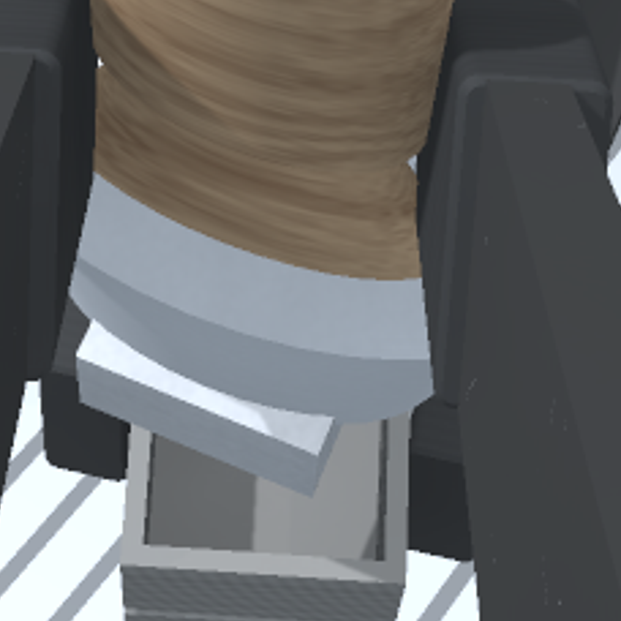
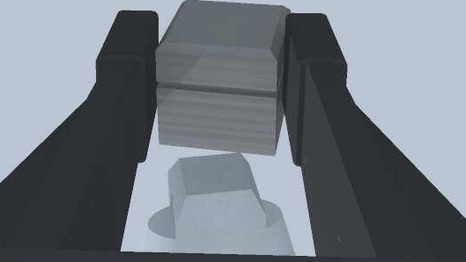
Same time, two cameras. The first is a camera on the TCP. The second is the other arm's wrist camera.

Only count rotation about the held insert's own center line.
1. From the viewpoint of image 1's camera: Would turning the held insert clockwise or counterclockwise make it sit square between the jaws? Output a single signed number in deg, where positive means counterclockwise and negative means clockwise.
19
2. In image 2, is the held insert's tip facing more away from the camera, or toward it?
Toward
